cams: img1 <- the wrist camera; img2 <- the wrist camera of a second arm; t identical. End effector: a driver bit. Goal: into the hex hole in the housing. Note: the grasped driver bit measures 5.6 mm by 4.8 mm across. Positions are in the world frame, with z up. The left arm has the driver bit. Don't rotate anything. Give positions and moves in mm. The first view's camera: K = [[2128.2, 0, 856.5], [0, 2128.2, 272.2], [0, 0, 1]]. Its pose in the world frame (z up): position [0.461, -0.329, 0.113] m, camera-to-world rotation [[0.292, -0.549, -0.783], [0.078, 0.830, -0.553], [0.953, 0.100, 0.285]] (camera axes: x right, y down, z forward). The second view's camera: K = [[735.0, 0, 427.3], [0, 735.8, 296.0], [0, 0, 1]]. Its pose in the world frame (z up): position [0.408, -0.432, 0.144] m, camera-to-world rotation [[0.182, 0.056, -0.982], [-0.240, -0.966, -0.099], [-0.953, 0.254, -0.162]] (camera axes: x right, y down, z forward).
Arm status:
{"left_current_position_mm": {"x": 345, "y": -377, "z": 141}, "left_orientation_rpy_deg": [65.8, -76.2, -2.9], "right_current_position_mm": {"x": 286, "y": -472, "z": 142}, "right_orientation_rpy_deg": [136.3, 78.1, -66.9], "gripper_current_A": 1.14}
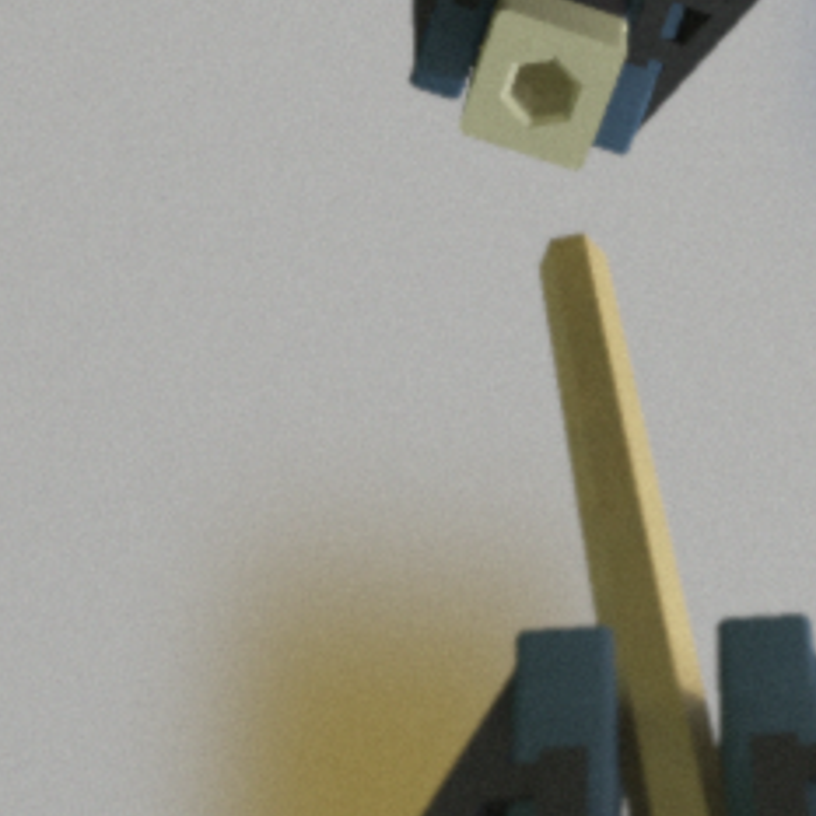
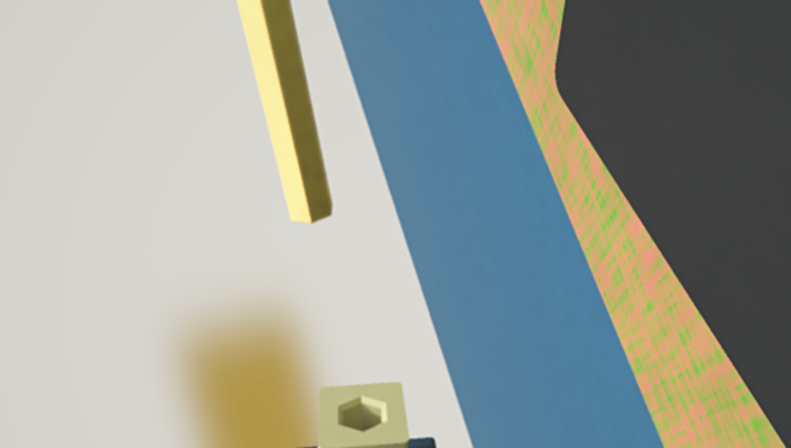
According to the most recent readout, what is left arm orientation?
[65.8, -76.2, -2.9]
